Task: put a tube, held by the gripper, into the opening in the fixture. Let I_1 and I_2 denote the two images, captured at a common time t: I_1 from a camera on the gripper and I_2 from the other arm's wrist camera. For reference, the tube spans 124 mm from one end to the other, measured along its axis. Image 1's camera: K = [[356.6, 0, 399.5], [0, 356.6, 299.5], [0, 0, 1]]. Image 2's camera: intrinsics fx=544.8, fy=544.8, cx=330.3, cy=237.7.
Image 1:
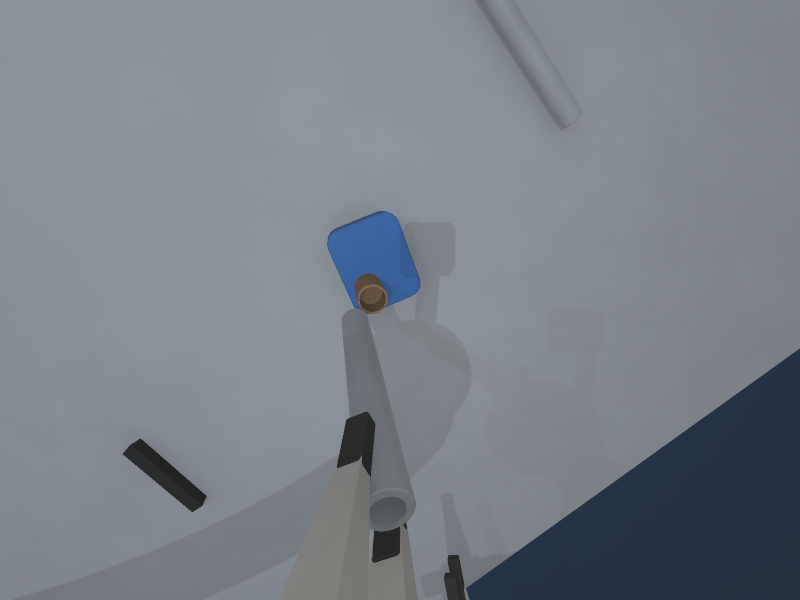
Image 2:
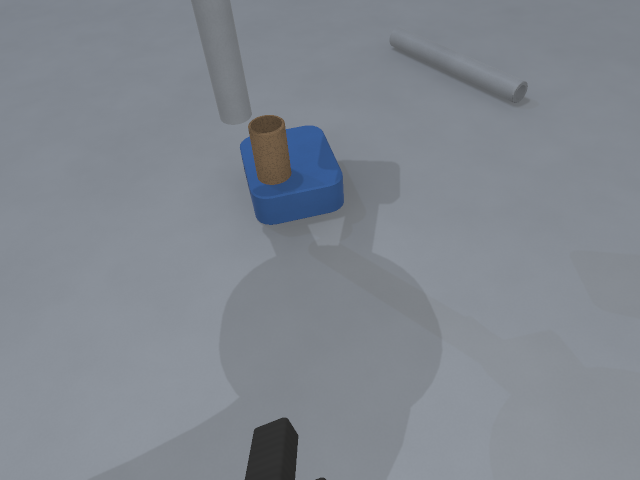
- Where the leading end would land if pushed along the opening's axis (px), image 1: (354, 315)
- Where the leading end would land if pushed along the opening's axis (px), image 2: (239, 134)
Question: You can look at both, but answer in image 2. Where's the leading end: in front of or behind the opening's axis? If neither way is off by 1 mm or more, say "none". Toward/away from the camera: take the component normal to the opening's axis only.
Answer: In front
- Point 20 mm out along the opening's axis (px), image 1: (376, 309)
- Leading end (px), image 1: (355, 320)
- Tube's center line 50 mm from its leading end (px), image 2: (213, 14)
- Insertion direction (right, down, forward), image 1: [-0.17, -0.28, 0.94]
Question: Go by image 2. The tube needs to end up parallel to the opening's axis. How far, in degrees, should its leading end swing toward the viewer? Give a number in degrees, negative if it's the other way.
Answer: 4
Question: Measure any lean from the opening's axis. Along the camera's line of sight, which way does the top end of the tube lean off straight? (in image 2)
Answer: Toward the camera
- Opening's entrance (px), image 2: (266, 124)
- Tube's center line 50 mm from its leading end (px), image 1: (362, 365)
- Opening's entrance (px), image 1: (372, 299)
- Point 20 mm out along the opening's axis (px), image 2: (260, 88)
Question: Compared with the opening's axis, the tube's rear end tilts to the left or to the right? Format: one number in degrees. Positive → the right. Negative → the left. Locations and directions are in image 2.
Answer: -1
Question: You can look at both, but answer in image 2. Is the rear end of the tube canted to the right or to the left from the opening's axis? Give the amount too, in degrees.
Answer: Left, 1°
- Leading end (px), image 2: (235, 115)
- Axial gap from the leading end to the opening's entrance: 10.8 mm
